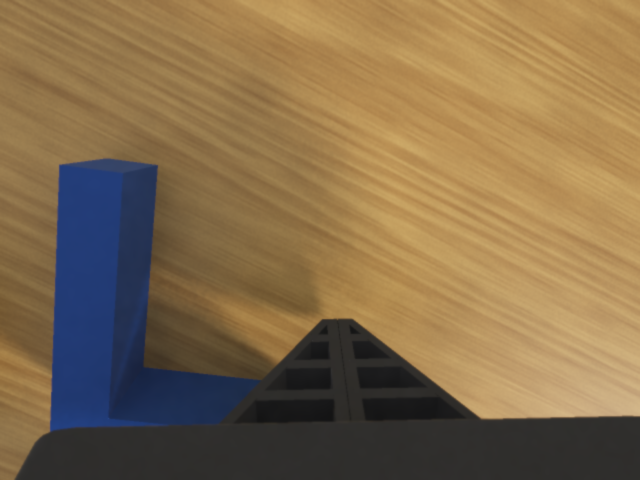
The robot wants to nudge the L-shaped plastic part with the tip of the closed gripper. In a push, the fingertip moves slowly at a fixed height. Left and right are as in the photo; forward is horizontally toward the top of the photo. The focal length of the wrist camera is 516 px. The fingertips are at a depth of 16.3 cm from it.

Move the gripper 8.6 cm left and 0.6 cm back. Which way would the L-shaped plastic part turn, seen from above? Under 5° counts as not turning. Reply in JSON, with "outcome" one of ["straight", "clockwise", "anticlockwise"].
{"outcome": "straight"}

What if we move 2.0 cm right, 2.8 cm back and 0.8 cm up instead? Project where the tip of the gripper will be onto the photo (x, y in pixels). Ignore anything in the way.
(401, 426)
